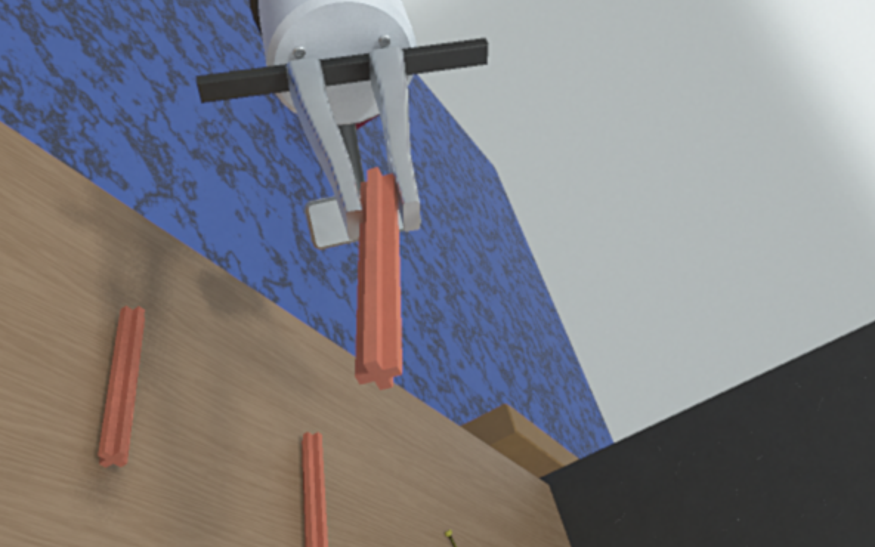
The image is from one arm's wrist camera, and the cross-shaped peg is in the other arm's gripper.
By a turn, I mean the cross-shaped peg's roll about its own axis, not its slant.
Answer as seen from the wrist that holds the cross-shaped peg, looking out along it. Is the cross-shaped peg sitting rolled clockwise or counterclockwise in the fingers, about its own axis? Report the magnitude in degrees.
18 degrees clockwise

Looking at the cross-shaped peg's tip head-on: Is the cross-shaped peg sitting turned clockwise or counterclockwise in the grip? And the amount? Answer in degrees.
18 degrees counterclockwise

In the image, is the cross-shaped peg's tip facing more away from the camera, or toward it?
Toward

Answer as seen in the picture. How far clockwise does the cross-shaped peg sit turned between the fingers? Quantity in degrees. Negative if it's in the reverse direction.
-18
